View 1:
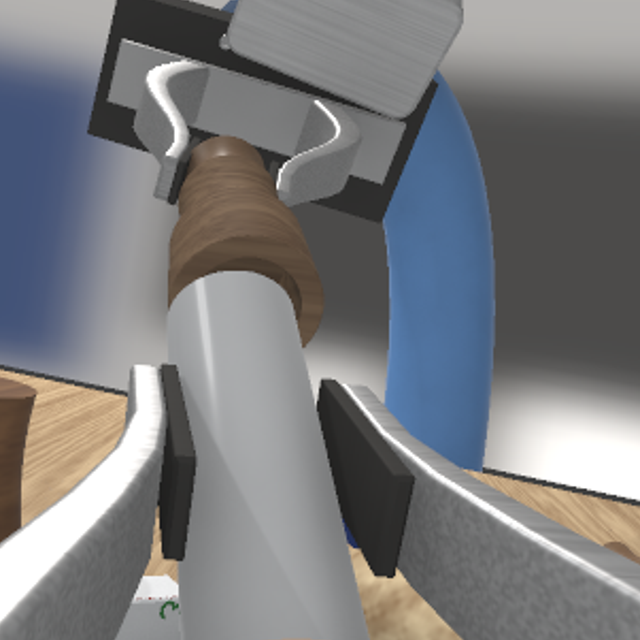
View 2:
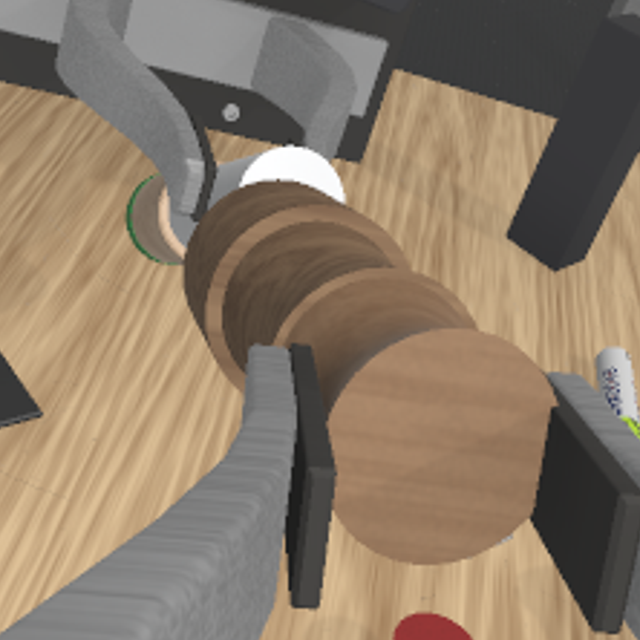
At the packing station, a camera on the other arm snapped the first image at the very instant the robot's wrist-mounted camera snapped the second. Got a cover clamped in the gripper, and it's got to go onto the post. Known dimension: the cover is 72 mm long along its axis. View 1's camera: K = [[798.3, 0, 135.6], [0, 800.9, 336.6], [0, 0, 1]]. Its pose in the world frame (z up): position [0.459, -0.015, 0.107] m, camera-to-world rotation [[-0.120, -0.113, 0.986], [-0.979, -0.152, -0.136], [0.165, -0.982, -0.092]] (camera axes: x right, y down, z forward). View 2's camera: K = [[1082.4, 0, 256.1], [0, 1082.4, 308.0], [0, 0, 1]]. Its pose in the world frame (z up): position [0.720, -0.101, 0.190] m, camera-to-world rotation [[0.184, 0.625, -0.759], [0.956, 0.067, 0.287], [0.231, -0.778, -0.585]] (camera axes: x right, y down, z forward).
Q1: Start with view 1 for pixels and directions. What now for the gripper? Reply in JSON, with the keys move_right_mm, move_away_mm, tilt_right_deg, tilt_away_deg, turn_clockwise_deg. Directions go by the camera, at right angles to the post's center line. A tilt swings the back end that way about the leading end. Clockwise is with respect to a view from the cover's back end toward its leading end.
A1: {"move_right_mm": -2.8, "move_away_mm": -13.9, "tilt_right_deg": 0, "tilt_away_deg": -12, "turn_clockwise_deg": 0}
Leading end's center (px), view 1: [245, 308]
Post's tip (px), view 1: [230, 321]
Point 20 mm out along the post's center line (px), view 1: [219, 242]
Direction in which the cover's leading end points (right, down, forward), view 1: [-0.04, 0.49, -0.87]
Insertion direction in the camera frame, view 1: [0.00, 0.67, -0.75]
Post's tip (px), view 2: [291, 202]
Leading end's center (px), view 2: [274, 271]
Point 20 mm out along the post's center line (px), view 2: [334, 197]
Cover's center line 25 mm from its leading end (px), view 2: [313, 313]
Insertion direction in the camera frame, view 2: [-0.28, -0.05, 0.96]
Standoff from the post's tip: 19 mm
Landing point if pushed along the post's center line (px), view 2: [239, 269]
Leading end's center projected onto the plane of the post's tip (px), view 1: [258, 384]
